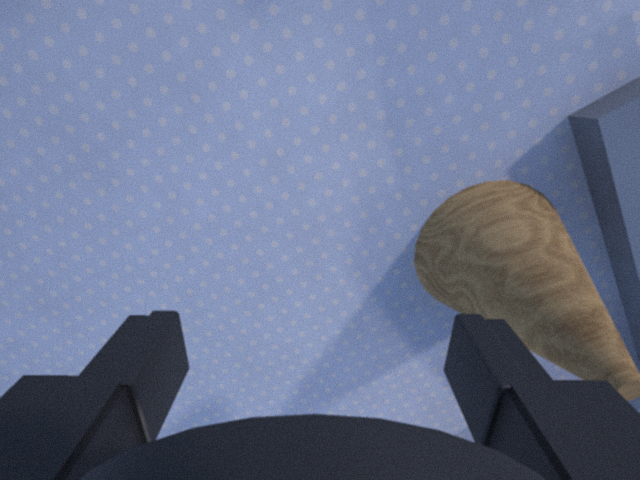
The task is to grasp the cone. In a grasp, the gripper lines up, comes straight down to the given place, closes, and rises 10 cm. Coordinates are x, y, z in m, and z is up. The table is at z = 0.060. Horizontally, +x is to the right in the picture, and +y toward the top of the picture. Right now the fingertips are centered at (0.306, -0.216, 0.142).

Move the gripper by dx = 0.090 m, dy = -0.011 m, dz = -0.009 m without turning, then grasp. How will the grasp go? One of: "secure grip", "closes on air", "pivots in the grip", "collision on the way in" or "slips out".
secure grip

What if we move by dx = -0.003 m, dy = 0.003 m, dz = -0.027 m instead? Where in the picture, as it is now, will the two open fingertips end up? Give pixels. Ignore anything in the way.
(203, 285) and (418, 287)

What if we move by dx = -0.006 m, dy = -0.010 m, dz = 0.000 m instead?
(172, 365) and (426, 368)

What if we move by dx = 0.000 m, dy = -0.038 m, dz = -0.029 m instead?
(223, 364) and (411, 366)

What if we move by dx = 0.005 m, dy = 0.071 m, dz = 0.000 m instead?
(155, 89) and (519, 95)
